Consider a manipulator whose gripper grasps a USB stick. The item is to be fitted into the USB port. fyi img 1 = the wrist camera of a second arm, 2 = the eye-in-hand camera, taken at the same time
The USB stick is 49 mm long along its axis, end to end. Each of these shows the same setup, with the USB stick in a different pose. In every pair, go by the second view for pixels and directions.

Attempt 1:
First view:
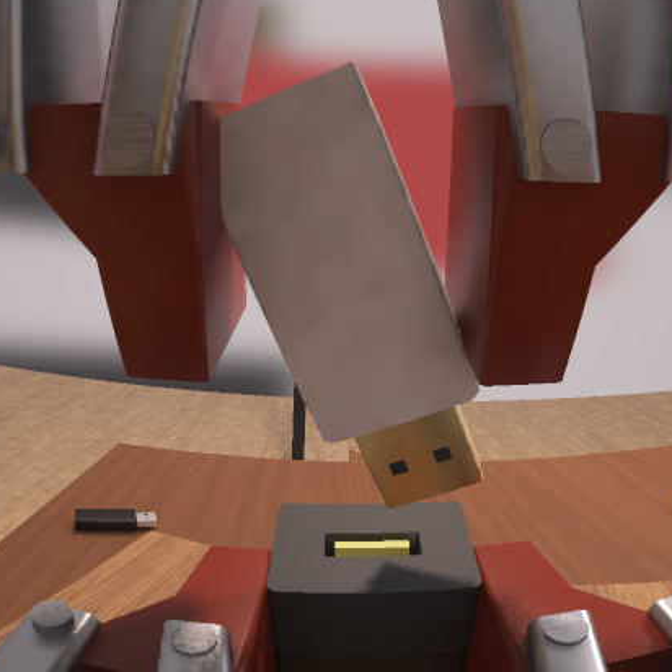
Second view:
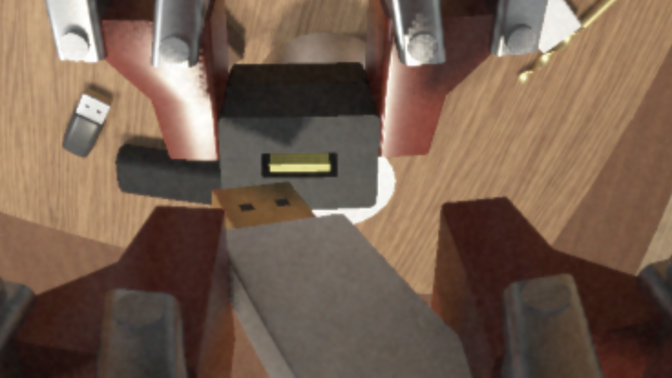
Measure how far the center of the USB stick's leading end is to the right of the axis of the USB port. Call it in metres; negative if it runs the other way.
-0.0074

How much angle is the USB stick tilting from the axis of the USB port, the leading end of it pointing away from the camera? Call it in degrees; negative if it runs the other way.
0

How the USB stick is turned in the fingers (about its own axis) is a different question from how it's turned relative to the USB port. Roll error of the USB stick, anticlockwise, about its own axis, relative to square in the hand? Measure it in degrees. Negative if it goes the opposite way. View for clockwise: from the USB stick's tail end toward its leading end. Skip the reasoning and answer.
-6

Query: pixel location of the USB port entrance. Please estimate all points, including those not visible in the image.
(299, 165)

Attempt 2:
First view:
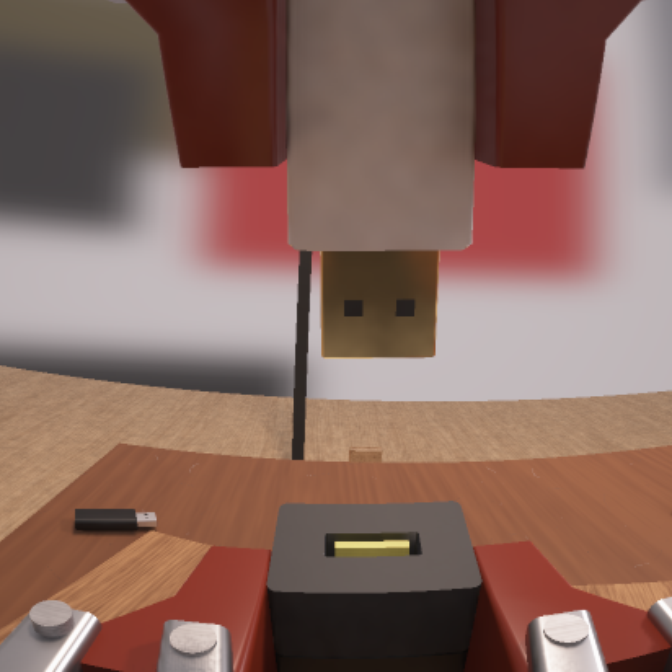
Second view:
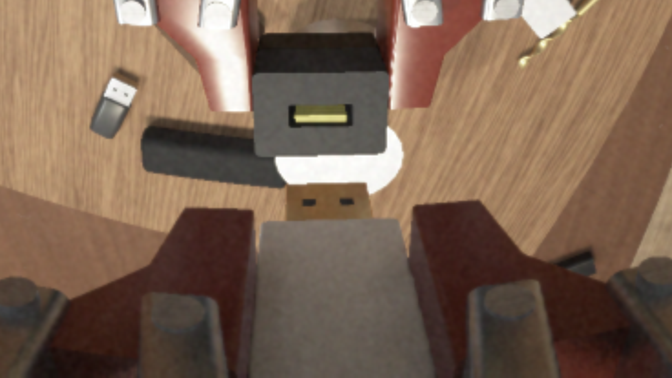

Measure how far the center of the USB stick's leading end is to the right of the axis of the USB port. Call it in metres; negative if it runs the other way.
0.0000

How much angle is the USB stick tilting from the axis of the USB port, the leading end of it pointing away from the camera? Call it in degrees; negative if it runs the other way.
0

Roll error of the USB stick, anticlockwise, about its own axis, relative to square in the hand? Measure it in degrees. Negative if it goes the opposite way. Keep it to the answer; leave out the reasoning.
0

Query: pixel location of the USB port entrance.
(320, 116)
